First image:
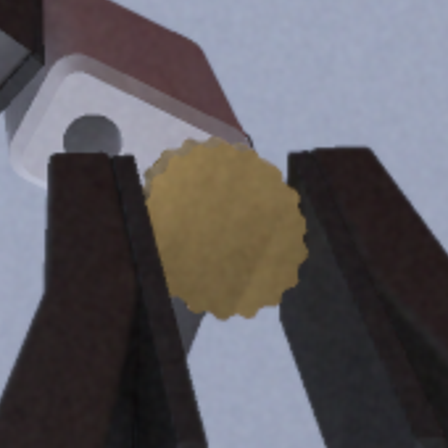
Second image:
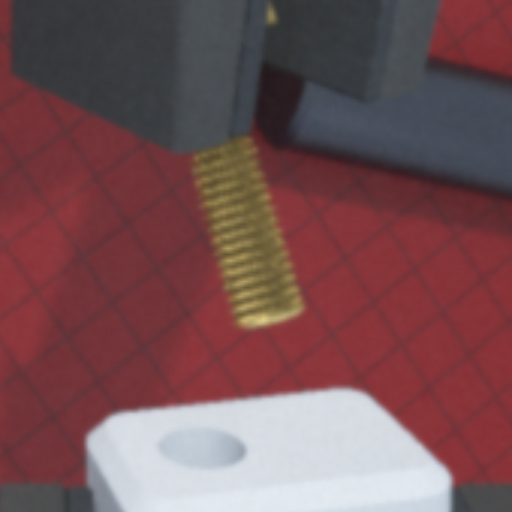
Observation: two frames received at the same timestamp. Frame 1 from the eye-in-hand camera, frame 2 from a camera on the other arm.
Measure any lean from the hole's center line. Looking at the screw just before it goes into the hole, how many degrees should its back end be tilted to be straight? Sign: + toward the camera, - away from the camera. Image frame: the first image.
-20°
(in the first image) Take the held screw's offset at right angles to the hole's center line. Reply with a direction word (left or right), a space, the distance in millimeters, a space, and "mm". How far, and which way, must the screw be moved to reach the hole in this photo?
left 7.6 mm
